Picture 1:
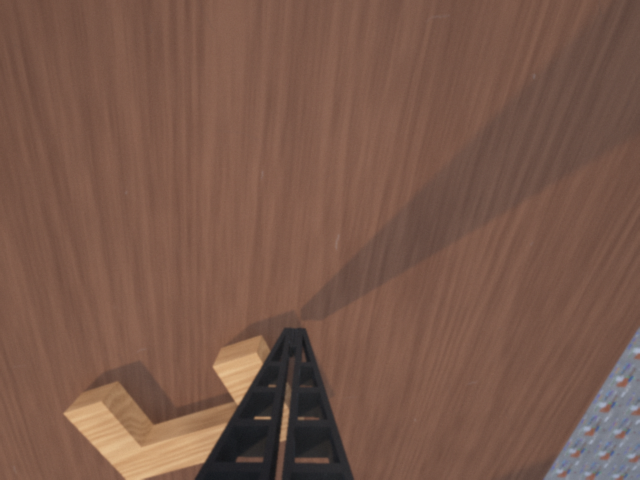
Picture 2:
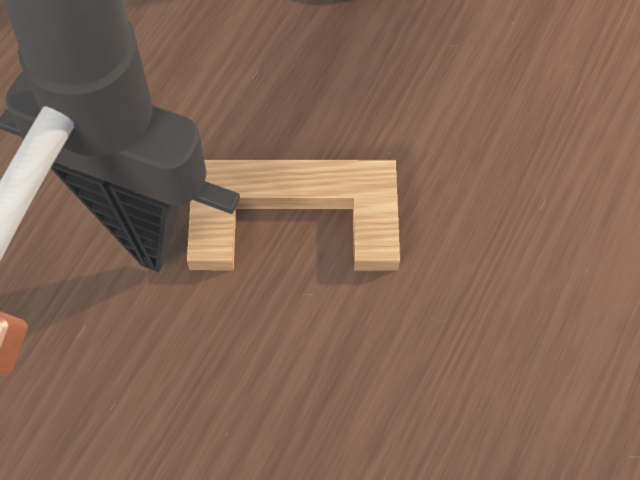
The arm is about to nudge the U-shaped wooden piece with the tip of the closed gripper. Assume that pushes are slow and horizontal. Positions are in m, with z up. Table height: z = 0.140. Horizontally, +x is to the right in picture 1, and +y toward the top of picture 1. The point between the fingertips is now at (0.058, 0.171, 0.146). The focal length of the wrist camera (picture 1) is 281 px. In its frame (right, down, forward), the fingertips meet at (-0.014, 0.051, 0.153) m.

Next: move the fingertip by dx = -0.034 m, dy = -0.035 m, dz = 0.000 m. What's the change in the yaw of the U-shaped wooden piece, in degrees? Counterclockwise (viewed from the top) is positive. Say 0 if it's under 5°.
0

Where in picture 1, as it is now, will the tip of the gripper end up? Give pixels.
(238, 383)
